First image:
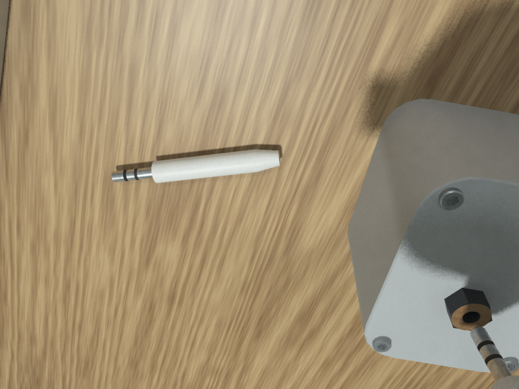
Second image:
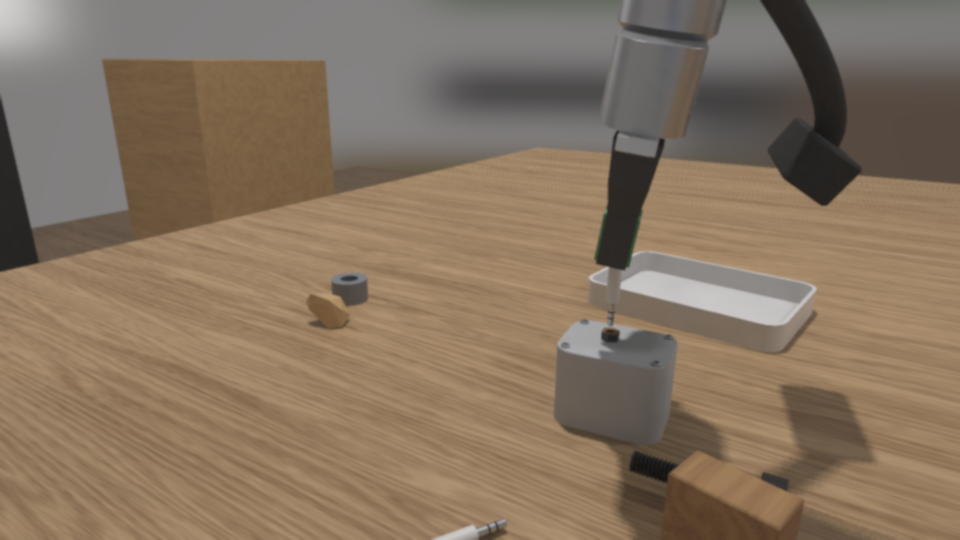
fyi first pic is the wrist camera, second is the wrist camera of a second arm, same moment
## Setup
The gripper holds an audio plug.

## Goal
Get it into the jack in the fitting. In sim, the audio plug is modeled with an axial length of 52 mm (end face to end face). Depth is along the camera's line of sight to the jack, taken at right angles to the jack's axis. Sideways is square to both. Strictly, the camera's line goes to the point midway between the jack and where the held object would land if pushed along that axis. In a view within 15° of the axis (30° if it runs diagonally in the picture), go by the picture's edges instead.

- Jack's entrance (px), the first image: [471, 317]
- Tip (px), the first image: [476, 330]
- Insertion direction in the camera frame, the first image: [0.07, -0.55, 0.83]
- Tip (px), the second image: [610, 325]
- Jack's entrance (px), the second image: [610, 330]
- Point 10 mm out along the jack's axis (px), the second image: [612, 313]
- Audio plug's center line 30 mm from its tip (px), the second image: [615, 272]
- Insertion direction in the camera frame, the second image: [-0.01, 0.95, 0.32]
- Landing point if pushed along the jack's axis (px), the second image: [609, 331]
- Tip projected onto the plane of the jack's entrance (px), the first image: [472, 319]

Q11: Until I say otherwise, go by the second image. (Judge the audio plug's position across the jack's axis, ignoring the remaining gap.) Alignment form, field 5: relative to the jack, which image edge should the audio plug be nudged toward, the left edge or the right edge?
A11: Right edge

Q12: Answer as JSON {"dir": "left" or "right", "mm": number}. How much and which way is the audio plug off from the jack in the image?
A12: {"dir": "left", "mm": 1}

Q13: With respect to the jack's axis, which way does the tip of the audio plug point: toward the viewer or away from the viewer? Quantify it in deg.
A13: Away, 5.7°

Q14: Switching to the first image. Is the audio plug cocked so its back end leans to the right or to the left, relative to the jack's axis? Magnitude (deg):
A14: Right, 5.6°
